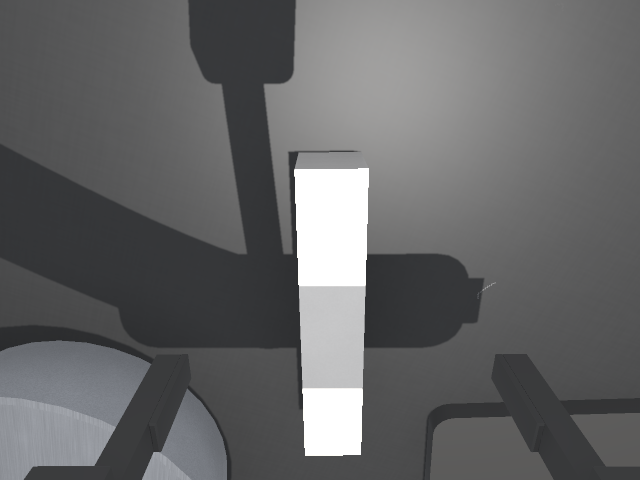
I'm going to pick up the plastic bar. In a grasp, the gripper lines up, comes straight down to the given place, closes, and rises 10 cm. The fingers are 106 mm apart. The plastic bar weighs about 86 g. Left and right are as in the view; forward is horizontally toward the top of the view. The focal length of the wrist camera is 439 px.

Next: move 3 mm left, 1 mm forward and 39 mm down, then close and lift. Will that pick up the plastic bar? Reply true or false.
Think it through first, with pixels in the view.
Open fingertips: [208, 305] and [454, 304]
Their height above the table: 10 mm
Way in: clear.
The fingers overlap it by 20 mm from their tips.
Width at the pads: 24 mm
Once gripped, the pads press on it head-on.
Weight: about 86 g
Center of mass: [331, 312], 1 mm horizontally from the middle of where it's gripped
The pads can hold that.
Answer: true
